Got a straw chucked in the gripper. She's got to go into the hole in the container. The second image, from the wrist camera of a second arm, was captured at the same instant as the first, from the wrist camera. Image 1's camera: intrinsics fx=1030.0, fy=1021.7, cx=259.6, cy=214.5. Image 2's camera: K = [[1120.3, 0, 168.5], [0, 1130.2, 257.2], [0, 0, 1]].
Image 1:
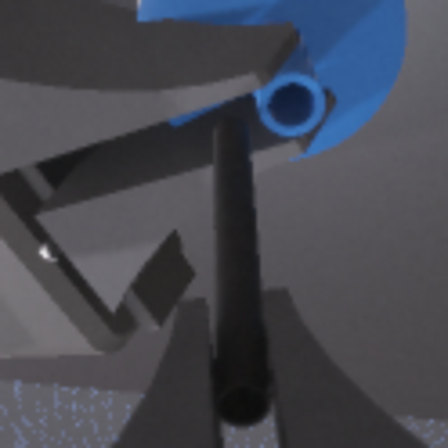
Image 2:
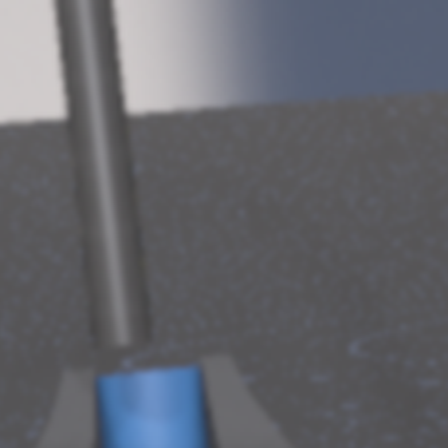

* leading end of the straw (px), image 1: [231, 132]
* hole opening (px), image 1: [292, 105]
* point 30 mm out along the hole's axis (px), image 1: [314, 181]
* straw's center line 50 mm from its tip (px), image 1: [238, 289]
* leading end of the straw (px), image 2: [123, 344]
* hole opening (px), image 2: [147, 372]
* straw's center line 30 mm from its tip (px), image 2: [90, 59]
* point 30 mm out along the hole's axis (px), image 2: [121, 113]
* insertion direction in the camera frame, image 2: [0.10, 0.99, -0.10]
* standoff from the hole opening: 3.0 mm
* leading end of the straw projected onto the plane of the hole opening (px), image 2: [126, 374]
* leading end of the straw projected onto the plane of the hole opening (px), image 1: [230, 125]

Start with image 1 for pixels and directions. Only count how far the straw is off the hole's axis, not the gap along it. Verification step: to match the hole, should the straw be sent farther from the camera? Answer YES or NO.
NO

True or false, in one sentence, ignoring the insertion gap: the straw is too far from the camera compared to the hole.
True, it is too far from the camera.

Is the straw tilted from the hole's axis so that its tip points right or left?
right

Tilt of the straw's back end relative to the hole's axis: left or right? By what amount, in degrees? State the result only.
left, 2.8°

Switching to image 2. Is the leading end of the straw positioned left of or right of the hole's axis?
left
